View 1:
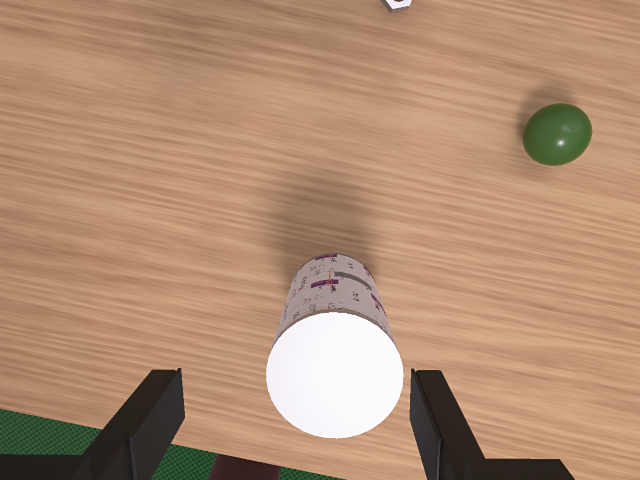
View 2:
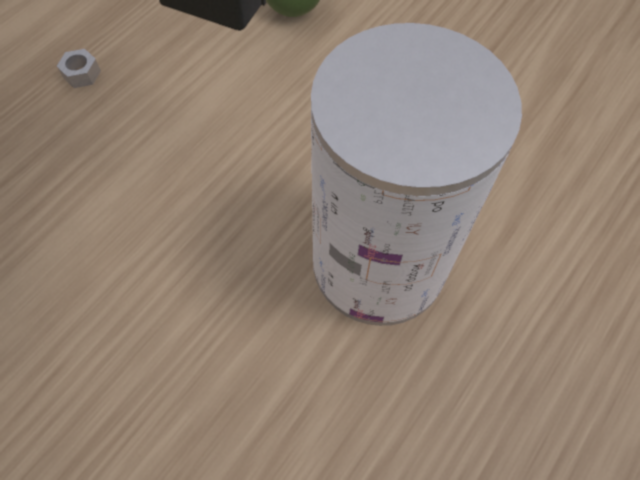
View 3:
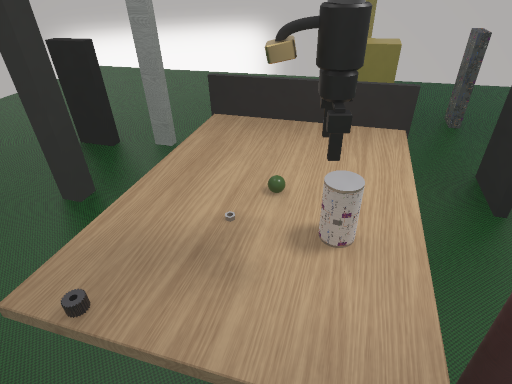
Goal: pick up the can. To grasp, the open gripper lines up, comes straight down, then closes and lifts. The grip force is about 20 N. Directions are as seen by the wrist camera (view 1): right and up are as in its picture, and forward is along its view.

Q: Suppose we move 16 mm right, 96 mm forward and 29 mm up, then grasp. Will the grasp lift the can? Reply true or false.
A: false

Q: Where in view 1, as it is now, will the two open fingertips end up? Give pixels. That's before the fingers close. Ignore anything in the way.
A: (268, 276) and (401, 276)

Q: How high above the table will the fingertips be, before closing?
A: 88 mm

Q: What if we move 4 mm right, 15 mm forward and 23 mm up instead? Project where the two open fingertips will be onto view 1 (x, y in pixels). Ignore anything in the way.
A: (207, 313) and (411, 313)

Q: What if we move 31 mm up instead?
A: (183, 294) and (410, 294)

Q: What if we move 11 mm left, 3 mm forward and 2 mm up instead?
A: (153, 383) and (374, 384)
